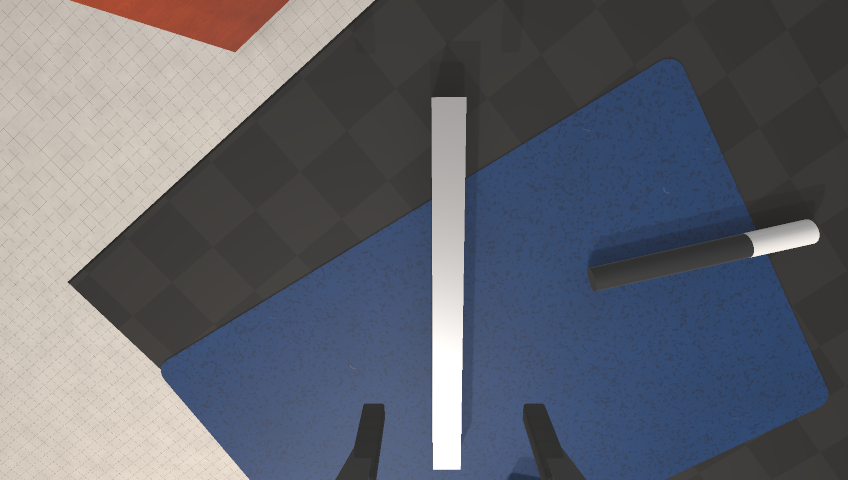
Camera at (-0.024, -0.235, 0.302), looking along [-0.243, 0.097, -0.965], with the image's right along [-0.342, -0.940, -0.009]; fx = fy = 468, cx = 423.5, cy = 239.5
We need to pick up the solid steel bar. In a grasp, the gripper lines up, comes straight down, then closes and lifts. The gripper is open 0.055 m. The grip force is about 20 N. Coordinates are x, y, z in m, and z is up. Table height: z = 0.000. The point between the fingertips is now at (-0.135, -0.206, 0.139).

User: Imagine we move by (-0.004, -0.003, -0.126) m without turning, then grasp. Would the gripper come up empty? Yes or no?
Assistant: No

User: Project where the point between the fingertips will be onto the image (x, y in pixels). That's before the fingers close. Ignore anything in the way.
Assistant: (450, 297)
